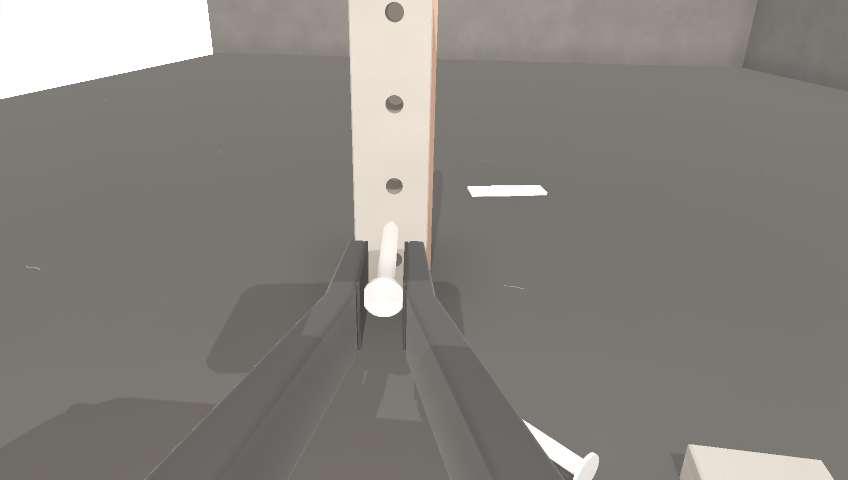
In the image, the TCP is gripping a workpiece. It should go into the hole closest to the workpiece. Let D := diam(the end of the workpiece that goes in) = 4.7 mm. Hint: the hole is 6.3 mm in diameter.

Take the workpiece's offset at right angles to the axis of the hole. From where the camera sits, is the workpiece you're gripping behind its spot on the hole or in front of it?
Behind
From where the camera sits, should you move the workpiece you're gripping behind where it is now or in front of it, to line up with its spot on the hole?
In front
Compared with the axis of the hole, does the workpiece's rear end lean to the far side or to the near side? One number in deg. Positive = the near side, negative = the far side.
1
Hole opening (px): (394, 186)
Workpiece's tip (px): (391, 222)
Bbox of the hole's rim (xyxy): [385, 178, 402, 194]
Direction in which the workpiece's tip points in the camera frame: [-0.02, -0.37, 0.93]
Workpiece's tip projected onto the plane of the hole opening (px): (394, 194)
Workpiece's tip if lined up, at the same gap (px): (391, 213)
